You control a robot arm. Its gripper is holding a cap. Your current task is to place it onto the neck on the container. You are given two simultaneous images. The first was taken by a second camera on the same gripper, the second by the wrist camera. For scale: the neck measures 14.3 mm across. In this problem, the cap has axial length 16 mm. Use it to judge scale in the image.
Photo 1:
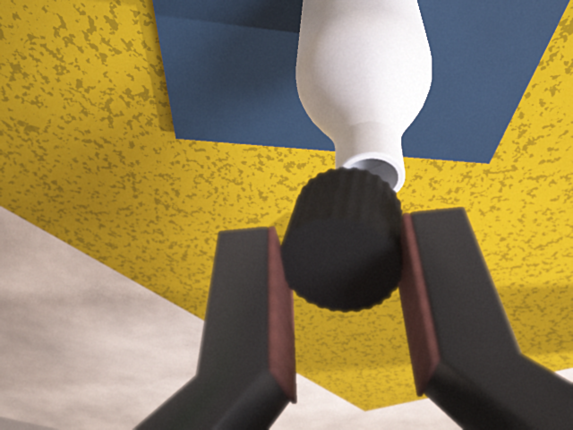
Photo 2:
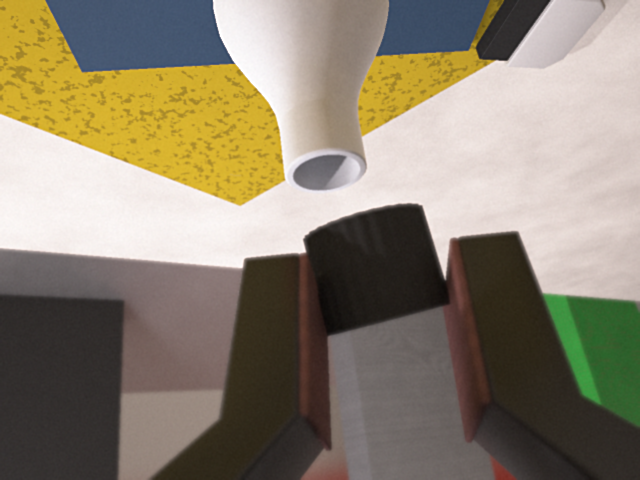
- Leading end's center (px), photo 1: (347, 213)
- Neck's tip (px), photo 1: (369, 179)
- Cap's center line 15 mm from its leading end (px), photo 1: (339, 263)
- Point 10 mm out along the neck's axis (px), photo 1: (372, 215)
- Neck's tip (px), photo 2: (326, 173)
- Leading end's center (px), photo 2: (362, 224)
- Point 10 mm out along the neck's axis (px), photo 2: (334, 225)
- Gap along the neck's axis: 10.2 mm
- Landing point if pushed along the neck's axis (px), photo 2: (353, 172)
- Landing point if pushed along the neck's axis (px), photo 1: (347, 176)

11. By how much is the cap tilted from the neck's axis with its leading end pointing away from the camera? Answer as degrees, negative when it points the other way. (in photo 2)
-14

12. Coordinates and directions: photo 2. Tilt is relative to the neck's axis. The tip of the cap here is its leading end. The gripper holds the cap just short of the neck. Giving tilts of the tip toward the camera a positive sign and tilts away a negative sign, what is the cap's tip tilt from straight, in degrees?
+14°

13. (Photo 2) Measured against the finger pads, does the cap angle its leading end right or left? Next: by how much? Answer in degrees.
Left, 10°

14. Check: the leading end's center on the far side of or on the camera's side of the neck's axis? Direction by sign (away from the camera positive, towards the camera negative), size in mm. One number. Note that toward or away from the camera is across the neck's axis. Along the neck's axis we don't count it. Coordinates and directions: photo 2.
1.0

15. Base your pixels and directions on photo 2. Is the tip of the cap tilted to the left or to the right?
The tip is tilted to the left.
